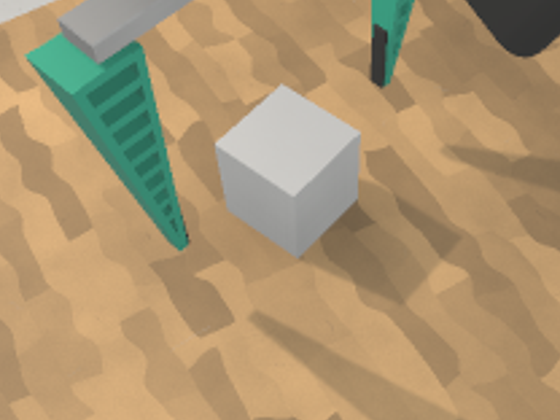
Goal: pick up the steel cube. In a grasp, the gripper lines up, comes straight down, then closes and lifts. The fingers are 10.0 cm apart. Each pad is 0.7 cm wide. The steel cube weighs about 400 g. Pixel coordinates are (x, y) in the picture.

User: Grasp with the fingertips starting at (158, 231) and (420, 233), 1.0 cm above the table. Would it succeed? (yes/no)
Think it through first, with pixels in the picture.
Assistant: Way in: clear.
The fingers overlap it by 2.8 cm from their tips.
They meet a corner or a slope.
That's too steep for friction to hold.
Answer: no
